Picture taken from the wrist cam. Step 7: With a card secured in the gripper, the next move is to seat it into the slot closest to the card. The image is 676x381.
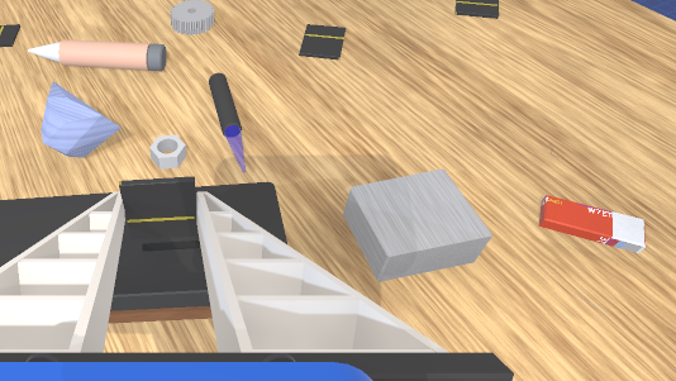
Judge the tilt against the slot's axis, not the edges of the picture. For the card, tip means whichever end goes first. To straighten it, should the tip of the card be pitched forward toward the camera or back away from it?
The tip should be pitched forward toward the camera.

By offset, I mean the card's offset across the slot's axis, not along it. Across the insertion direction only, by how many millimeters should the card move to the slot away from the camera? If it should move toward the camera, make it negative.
+1 mm

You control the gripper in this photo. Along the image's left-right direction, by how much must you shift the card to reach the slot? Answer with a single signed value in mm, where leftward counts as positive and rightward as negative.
-4 mm
